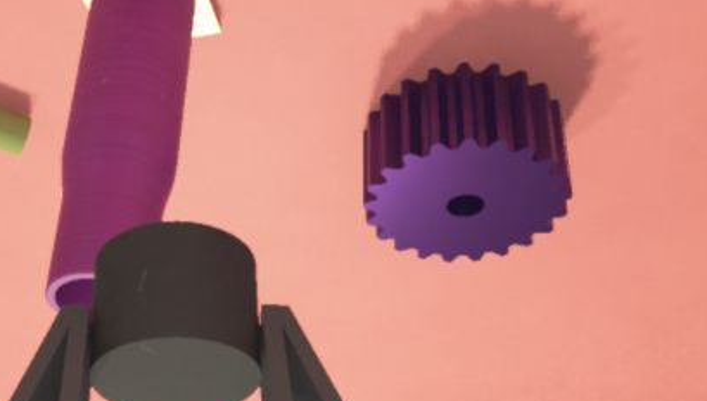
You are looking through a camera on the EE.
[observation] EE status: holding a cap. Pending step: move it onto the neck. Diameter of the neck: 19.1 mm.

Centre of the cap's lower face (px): [175, 267]
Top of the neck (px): [98, 302]
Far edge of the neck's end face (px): [96, 328]
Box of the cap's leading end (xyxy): [94, 219, 255, 308]
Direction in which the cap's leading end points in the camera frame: [0.00, -0.86, 0.51]
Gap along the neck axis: 9.9 mm
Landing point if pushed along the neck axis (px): [181, 213]
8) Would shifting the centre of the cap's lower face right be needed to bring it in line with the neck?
No
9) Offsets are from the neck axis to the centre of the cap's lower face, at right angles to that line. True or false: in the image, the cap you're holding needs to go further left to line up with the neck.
True
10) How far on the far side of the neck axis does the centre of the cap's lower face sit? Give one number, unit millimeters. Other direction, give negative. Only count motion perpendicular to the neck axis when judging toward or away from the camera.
-29.5
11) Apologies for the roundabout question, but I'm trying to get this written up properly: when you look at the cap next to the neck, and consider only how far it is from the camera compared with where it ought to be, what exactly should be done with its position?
Move it farther from the camera
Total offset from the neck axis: 31.6 mm
